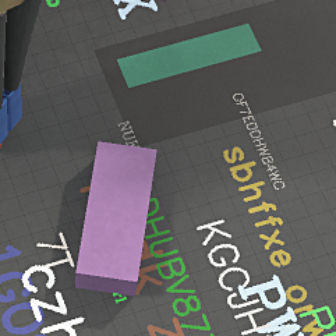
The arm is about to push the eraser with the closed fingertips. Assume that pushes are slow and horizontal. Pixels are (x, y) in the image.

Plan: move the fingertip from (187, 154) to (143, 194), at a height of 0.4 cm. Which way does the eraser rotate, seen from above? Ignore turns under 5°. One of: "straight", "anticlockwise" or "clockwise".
anticlockwise
